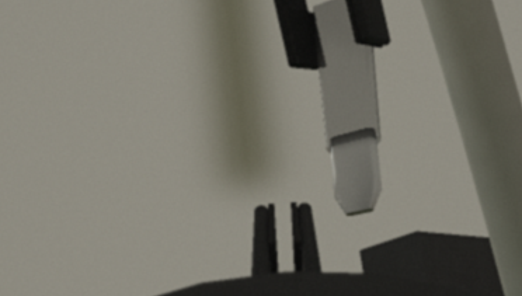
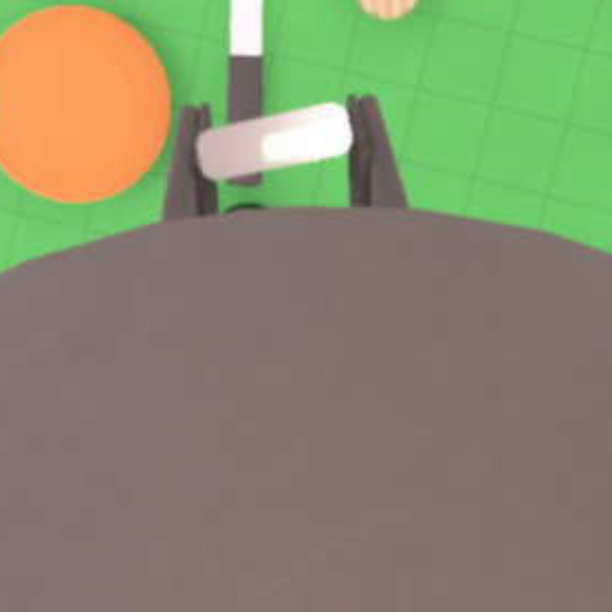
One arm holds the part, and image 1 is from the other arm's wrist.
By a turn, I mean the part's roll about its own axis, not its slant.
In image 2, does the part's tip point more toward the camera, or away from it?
away
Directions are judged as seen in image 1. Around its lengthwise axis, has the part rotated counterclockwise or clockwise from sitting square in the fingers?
clockwise
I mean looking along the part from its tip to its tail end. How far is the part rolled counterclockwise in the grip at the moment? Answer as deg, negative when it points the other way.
-9
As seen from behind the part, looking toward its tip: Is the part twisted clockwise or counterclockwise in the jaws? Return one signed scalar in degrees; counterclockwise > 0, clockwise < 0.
9
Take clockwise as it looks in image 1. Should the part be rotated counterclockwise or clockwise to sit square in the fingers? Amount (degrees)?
counterclockwise, 9°
